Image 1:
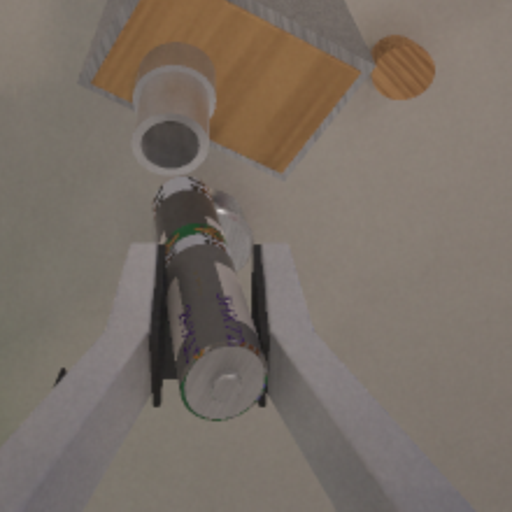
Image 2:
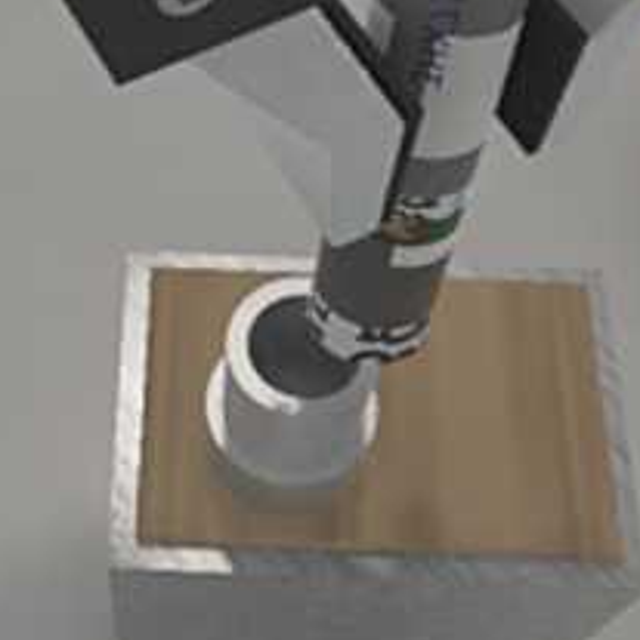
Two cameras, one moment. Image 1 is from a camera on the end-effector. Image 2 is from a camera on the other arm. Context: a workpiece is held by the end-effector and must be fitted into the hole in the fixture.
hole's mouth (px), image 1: (170, 145)
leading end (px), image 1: (181, 203)
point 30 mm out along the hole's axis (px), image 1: (161, 240)
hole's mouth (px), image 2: (304, 345)
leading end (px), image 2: (366, 321)
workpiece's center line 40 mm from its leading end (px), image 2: (437, 40)
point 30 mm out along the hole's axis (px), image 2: (331, 224)
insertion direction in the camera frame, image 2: [-0.01, 0.50, 0.86]
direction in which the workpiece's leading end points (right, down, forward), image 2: [-0.07, 0.72, 0.69]
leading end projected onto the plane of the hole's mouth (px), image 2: (351, 370)
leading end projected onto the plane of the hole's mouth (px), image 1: (184, 163)

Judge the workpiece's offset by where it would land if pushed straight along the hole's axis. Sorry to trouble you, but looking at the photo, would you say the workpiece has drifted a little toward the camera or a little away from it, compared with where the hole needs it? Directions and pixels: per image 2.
toward

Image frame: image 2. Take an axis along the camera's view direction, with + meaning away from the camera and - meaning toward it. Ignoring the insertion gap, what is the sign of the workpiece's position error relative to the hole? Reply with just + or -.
-

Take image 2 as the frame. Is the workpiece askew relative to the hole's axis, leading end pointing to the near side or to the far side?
near side
